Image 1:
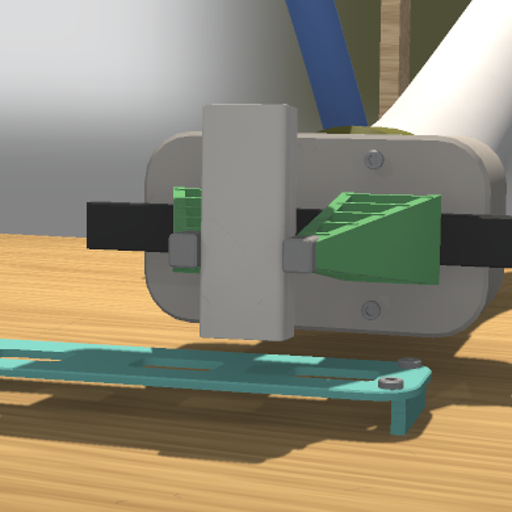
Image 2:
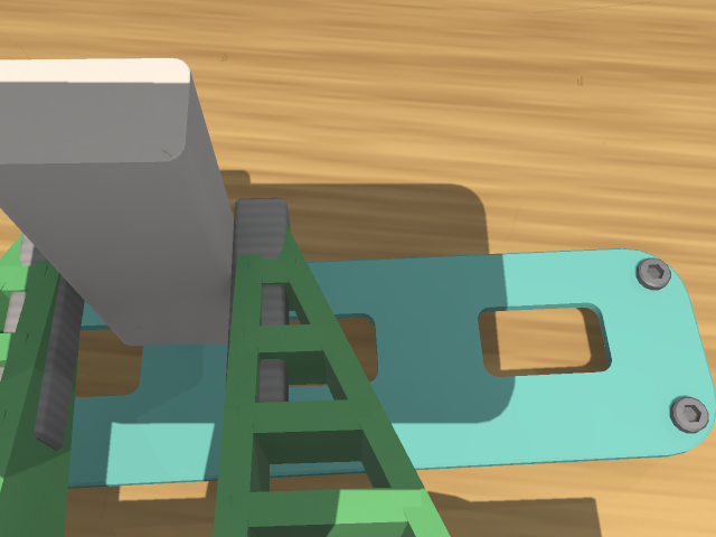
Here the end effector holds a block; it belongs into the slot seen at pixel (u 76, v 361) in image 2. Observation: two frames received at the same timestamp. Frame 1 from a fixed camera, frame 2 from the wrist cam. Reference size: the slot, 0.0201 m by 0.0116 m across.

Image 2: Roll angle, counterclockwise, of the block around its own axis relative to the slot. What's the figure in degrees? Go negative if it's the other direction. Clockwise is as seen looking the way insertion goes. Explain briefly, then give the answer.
Across its bottom, its midline runs from (122, 311) to (252, 308)
Matched to the slot, that would run from (122, 312) to (252, 307)
So it's rolled about 1° clockwise
So: -1
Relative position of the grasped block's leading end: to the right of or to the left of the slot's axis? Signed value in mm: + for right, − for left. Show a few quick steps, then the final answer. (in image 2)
Bottom at (187, 310), slot at (76, 361)
Gap along the axis ≈ 7.8 mm
Pushed straight in, it lands at (197, 329)
Its miss has a component of 116.7 px right
Scale that way ≈ 6.41 px/mm
Offset = 116.7 / 6.41 = 18.2 mm
So: 18.2
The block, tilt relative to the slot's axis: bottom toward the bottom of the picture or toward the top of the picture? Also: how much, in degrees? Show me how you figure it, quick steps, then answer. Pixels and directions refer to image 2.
Bottom at (187, 310)
50 mm back along its center line: (74, 109)
If it were straight, that would be at (70, 88)
The difference has a component of 21.5 px toward the bottom of the picture
At about 9.55 px/mm, that's 21.5 / 9.55 = 2.3 mm
Its back end leans asin(2.3 / 50) = 3° that way, so its bottom points toward the top of the picture
So: 3° up
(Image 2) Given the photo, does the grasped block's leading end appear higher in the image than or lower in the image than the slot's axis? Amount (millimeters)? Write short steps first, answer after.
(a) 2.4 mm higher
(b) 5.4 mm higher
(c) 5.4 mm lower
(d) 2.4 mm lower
Bottom at (187, 310), slot at (76, 361)
Gap along the axis ≈ 7.8 mm
Pushed straight in, it lands at (197, 329)
Its miss has a component of 32.7 px toward the top of the picture
Scale that way ≈ 6.11 px/mm
Offset = 32.7 / 6.11 = 5.4 mm
So: b
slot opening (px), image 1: (333, 373)
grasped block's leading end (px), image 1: (247, 336)
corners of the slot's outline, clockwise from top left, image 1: (282, 375), (296, 366), (383, 371), (373, 381)
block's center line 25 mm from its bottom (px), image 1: (248, 222)
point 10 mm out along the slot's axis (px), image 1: (334, 328)
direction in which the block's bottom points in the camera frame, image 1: [-0.01, 1.00, 0.00]
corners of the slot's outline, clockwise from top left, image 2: (16, 328), (144, 323), (139, 394), (4, 401)
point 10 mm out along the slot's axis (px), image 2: (52, 338)
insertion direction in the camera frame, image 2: [-0.01, 0.43, 0.90]
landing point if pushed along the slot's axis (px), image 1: (246, 372)
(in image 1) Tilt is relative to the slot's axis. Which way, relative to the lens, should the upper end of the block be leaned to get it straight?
Toward the lens
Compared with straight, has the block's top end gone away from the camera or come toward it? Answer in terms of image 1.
Away
